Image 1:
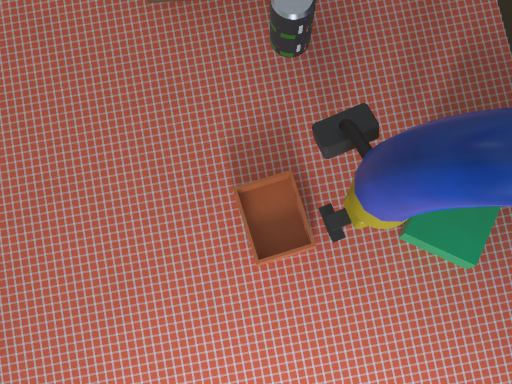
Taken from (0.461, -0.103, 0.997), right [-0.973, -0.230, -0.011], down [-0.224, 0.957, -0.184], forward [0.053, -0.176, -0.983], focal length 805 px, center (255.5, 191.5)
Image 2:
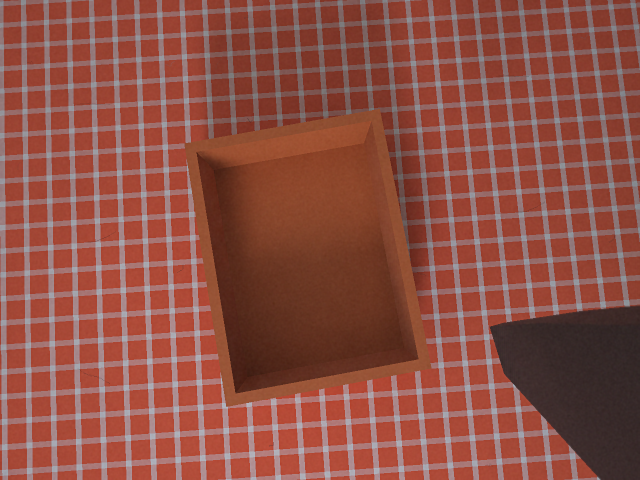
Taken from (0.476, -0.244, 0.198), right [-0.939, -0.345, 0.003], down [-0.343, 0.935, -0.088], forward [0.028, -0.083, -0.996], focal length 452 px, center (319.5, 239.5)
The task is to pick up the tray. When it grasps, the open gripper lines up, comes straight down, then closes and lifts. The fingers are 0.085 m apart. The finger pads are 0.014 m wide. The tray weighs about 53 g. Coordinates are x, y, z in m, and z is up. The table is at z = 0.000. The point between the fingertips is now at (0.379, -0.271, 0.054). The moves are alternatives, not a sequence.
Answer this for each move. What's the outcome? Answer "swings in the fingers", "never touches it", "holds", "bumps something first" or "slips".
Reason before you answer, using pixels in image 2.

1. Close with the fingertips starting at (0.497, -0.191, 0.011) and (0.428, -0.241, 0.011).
Open fingertips: (224, 386) and (426, 328)
Their height above the table: 0.011 m
Way in: clear.
The fingers overlap it by 0.020 m from their tips.
Width at the pads: 0.075 m
Once gripped, the pads press on it head-on.
Weight: about 53 g
Center of mass: (306, 256), 0.045 m horizontally from the middle of where it's gripped
The pads can hold that.
Answer: holds

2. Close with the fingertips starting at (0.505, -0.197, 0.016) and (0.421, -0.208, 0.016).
Open fingertips: (209, 368) and (420, 418)
Their height above the table: 0.016 m
Way in: clear.
The fingers overlap it by 0.015 m from their tips.
They meet a corner or a slope.
That's too steep for friction to hold.
Answer: slips

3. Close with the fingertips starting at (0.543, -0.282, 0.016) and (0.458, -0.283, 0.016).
Open fingertips: (198, 138) and (394, 206)
Their height above the table: 0.016 m
Way in: a finger hits the tray at (399, 207).
Answer: bumps something first

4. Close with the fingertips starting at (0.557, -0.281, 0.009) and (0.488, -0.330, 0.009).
Open fingertips: (171, 134) and (362, 83)
Their height above the table: 0.009 m
Way in: clear.
Between the pads: nothing. They close 0.006 m to the side of it.
Answer: never touches it
